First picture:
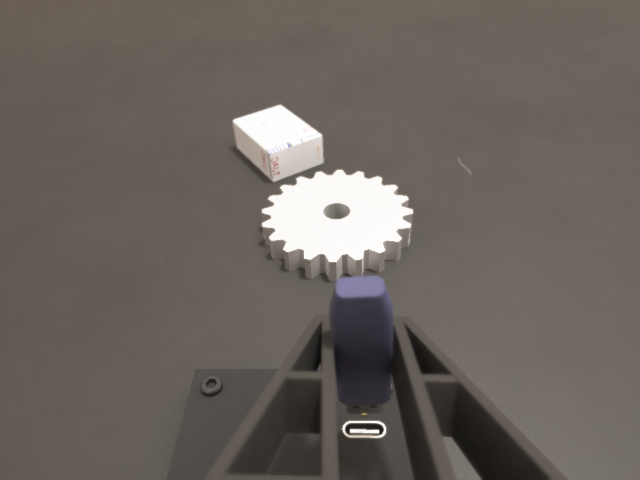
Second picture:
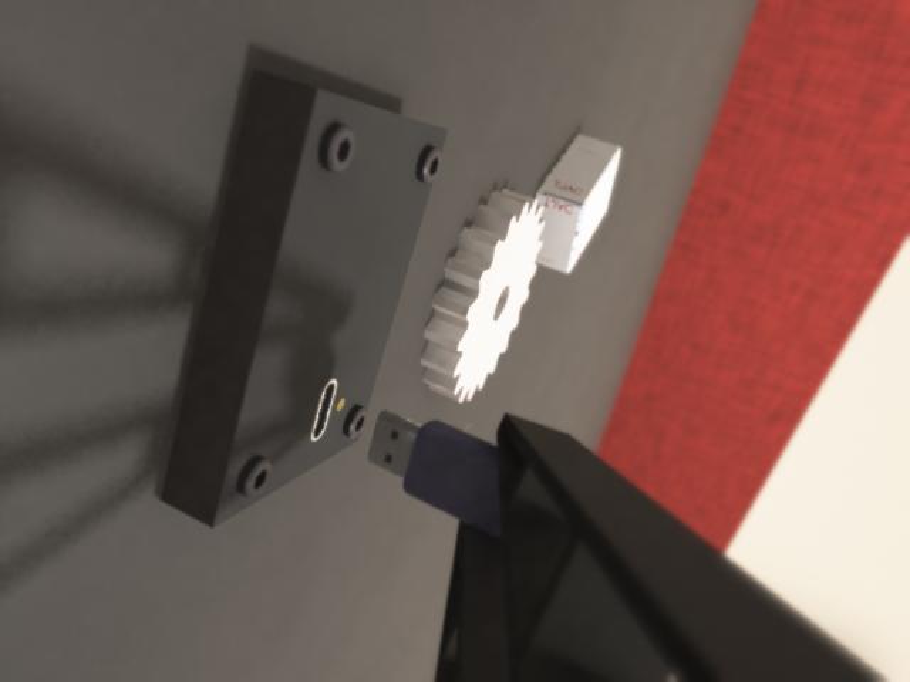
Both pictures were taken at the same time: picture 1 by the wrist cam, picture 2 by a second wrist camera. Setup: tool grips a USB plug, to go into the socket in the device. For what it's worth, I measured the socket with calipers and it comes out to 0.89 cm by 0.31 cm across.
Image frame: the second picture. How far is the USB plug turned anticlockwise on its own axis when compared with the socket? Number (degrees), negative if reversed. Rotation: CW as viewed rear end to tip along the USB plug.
1.5
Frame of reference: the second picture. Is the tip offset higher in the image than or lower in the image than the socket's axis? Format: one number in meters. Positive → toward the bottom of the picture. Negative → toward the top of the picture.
0.0001
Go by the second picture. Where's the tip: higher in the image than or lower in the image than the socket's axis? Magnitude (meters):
lower, 0.0001 m
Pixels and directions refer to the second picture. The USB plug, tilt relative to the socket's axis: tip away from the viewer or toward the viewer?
away
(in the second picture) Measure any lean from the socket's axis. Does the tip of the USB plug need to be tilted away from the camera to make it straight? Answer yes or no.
no
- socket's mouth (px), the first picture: (364, 429)
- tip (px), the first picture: (364, 408)
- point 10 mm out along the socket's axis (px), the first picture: (364, 404)
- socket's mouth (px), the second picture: (323, 410)
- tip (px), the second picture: (376, 435)
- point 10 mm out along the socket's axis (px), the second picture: (383, 437)
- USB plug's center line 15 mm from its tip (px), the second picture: (469, 478)
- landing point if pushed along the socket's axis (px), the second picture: (322, 411)
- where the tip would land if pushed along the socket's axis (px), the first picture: (364, 430)
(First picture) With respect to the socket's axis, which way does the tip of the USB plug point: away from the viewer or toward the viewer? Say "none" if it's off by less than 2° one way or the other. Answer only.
away
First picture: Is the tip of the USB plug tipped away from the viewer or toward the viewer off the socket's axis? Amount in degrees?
away, 4.7°
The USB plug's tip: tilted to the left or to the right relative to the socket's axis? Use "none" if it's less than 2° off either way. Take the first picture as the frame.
none
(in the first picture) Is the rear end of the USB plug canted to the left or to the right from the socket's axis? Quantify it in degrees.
left, 1.4°
